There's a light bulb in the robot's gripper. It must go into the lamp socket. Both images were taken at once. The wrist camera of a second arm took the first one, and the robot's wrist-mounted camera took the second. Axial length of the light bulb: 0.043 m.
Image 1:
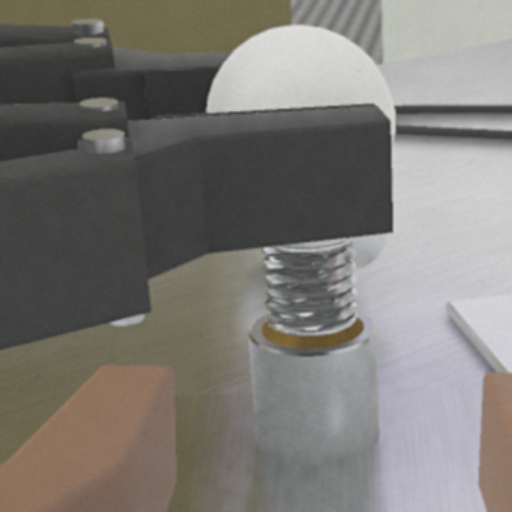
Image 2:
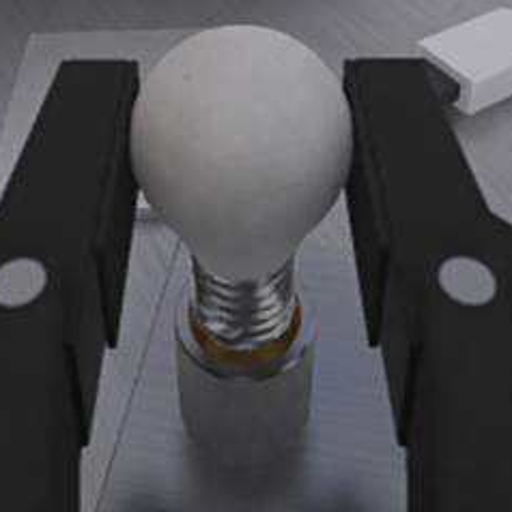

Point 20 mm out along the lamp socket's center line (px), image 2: (244, 205)
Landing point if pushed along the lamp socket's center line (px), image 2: (243, 312)
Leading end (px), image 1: (312, 319)
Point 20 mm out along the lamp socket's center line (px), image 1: (306, 200)
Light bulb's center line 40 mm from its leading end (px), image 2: (240, 70)
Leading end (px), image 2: (243, 306)
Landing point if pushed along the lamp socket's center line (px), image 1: (312, 327)
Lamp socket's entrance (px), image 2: (244, 312)
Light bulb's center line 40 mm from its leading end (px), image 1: (298, 52)
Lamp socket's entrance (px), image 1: (312, 327)

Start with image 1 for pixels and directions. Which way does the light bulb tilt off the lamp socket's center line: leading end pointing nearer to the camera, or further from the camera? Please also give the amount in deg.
0 deg
